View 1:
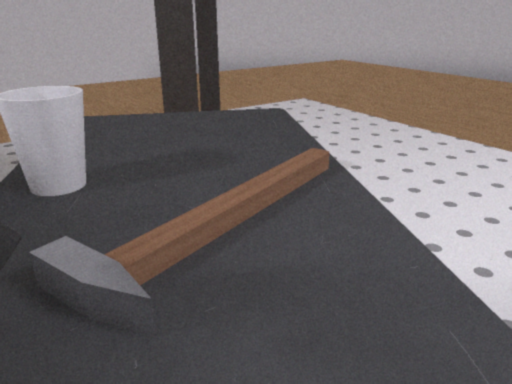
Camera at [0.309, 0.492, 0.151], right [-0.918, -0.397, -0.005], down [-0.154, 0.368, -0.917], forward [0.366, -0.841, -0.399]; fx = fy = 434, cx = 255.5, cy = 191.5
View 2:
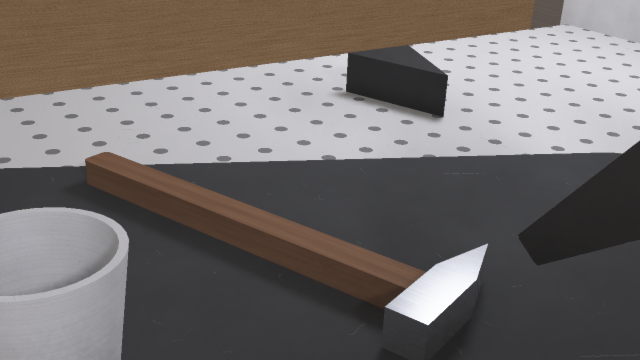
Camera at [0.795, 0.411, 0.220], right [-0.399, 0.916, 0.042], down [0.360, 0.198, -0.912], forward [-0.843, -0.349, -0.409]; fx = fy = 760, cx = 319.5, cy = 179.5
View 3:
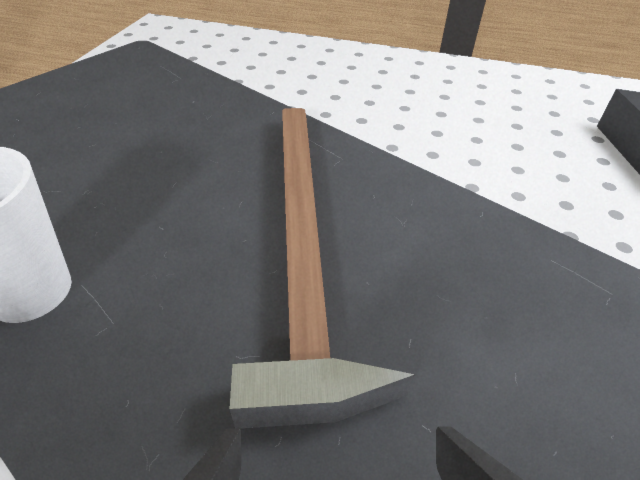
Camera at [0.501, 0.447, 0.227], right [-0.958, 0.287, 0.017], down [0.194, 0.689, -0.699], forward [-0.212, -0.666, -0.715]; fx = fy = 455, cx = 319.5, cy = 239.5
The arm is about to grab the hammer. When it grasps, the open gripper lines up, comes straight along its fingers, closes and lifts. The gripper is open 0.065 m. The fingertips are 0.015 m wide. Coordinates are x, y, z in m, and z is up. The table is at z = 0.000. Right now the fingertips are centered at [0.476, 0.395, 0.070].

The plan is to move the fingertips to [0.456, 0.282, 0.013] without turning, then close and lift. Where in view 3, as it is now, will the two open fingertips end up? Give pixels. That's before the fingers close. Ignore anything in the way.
[251, 284] and [359, 284]

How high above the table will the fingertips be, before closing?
0.013 m

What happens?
It's held firmly, and lifts cleanly.

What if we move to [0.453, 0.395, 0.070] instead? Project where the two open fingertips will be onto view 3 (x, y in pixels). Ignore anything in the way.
[308, 428] and [496, 427]
